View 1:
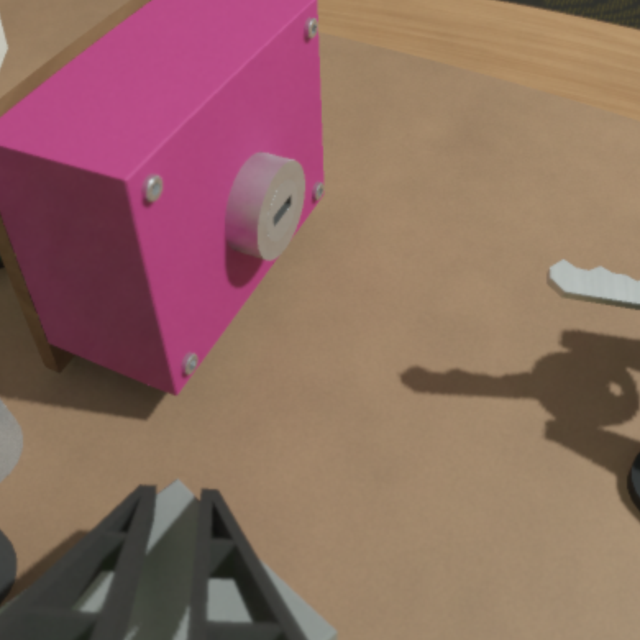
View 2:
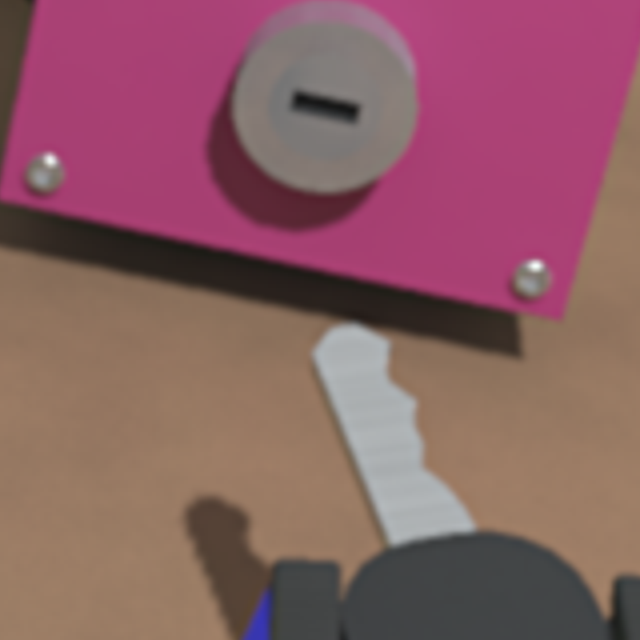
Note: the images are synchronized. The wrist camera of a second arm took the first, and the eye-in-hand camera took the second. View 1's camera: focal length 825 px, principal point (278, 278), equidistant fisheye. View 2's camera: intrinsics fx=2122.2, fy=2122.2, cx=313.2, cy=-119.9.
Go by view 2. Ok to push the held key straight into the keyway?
Not yet. Tilt the held key's rear end 17° left and 13° to the near side, pivoting on its tip. Twist it 10° clockwise, as seen from its rear end. Move the held key 0.25 cm left and 0.07 cm to the far side. Then push it straight in.
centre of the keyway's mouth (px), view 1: (282, 210)
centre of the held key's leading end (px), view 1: (548, 275)
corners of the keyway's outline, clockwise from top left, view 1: (290, 194), (291, 204), (273, 227), (272, 217)
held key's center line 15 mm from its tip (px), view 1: (617, 287)
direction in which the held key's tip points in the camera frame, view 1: [-0.99, -0.15, 0.03]
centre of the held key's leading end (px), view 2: (342, 335)
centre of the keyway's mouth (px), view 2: (325, 107)
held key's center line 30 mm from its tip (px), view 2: (444, 571)
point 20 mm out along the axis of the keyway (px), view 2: (322, 176)
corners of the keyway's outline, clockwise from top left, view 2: (294, 89), (362, 104), (356, 125), (288, 110)
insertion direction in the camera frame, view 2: [0.02, -0.28, 0.96]
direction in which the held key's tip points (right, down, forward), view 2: [-0.27, -0.47, 0.84]
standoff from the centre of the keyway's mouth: 5.78 cm
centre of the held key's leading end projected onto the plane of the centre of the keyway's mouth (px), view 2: (346, 102)
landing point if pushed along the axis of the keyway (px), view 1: (286, 200)
